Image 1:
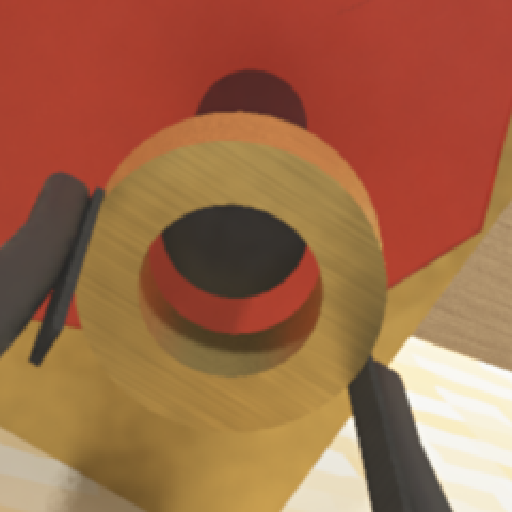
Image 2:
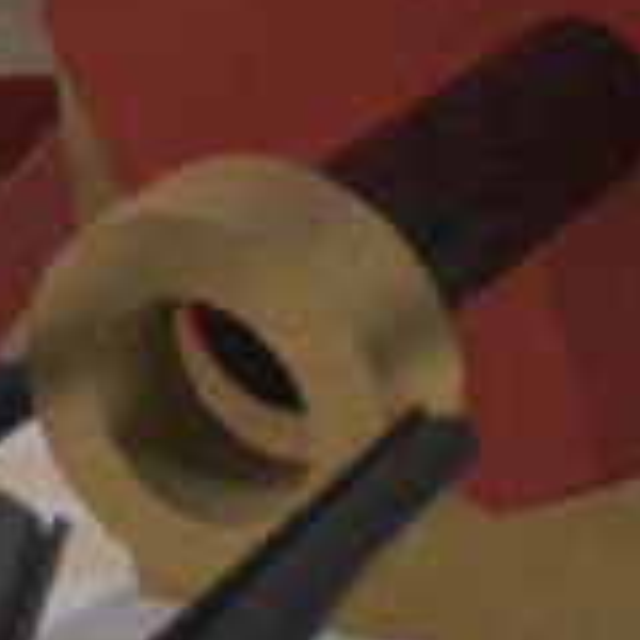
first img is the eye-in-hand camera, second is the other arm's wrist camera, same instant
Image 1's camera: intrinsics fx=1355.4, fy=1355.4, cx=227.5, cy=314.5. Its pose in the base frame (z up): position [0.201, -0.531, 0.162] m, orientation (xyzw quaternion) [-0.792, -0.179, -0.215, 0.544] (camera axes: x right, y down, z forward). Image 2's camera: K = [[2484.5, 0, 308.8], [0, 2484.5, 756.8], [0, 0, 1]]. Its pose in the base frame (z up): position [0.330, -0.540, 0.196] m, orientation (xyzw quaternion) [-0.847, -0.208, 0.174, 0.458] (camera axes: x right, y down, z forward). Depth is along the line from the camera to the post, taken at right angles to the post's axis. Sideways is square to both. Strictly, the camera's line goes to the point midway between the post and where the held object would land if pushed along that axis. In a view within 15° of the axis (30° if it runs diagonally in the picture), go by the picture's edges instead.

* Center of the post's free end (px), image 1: [235, 228]
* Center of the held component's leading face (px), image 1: [235, 254]
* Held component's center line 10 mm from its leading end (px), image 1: [231, 284]
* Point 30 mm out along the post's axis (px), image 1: [221, 316]
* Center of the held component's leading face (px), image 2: [280, 351]
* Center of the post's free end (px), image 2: [278, 316]
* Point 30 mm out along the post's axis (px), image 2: [71, 463]
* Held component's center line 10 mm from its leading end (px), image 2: [218, 402]
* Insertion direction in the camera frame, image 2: [0.51, -0.49, 0.70]
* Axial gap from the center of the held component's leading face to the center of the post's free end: 0.25 cm
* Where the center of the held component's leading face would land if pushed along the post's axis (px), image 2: [295, 340]
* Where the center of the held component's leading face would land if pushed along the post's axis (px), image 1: [236, 247]
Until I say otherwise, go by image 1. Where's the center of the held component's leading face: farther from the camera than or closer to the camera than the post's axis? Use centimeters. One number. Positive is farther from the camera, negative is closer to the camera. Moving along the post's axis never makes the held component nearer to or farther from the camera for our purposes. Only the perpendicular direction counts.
0.24
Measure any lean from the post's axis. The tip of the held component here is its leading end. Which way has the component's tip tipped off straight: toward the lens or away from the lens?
Toward the lens, by 2°.
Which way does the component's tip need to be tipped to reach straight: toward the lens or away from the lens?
Away from the lens, by 2°.
